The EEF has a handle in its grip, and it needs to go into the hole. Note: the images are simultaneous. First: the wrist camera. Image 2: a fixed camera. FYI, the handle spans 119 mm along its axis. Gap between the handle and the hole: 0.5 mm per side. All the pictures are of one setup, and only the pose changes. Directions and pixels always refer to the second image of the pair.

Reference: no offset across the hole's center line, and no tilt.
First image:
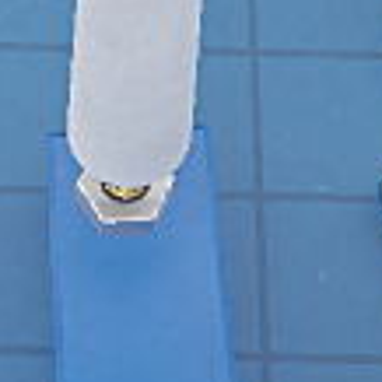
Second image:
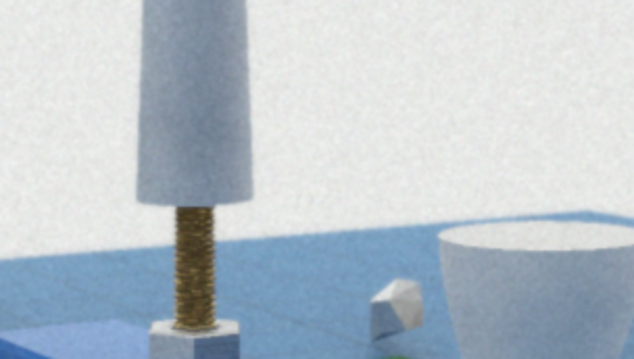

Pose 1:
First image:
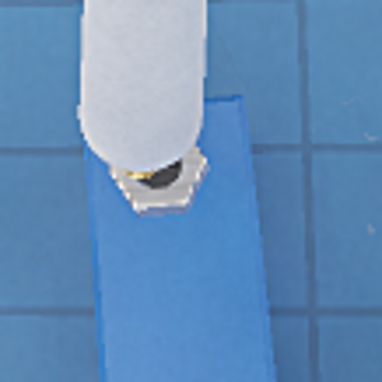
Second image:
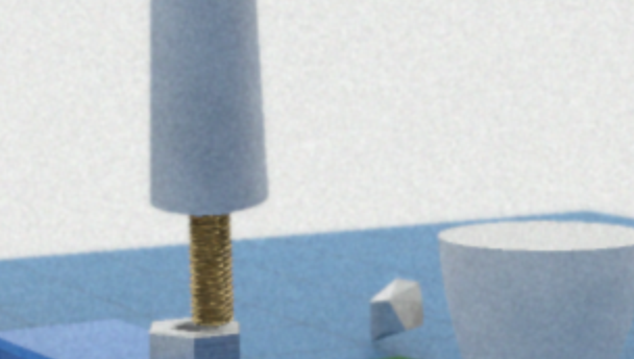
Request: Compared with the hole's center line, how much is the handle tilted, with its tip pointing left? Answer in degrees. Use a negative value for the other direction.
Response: -2
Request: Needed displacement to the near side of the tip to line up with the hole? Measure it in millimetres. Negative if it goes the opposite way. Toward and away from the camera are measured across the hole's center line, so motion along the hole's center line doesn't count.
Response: 1
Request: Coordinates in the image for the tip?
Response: (212, 319)
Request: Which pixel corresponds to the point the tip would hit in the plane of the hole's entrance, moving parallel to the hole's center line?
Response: (212, 325)
